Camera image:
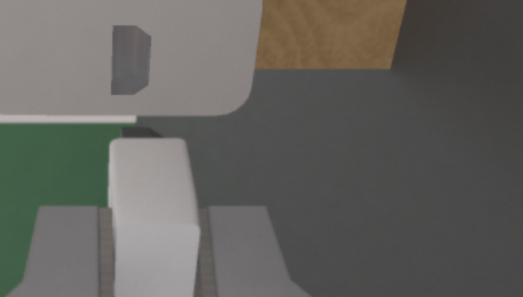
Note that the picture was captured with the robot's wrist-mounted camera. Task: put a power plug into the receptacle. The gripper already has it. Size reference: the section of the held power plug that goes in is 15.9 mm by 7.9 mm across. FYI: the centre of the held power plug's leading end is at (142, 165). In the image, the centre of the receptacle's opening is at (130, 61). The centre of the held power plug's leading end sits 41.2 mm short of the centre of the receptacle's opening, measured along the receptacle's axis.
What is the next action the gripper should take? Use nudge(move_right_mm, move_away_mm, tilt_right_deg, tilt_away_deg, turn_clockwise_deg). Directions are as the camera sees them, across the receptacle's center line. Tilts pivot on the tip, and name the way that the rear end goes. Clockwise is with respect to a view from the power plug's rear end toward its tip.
nudge(0.0, 0.0, 0, 0, 0)

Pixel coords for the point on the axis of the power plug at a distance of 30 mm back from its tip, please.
(153, 273)

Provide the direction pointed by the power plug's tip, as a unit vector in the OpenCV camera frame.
[0.00, -0.62, 0.79]

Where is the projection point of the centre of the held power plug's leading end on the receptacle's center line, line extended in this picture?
(142, 165)

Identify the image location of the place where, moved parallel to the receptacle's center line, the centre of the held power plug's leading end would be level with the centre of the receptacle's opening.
(130, 61)

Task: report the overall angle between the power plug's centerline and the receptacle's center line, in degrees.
0.1°
